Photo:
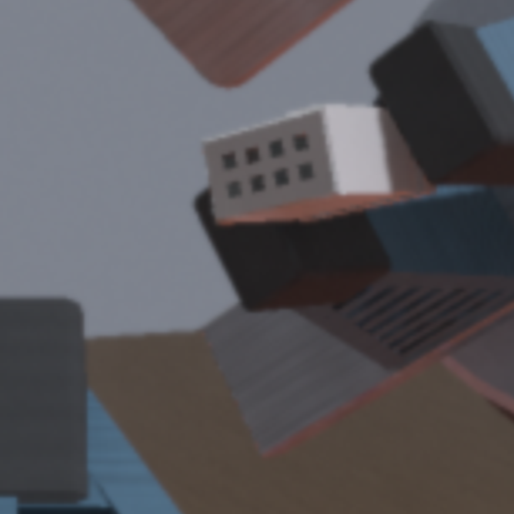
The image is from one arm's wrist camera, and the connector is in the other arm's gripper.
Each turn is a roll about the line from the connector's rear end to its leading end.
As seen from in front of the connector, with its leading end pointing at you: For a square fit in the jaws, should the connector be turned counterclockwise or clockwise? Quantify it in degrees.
Counterclockwise, 20°

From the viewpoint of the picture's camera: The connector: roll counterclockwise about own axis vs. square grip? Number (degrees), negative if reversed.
-20

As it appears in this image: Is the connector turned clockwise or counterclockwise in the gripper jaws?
Clockwise
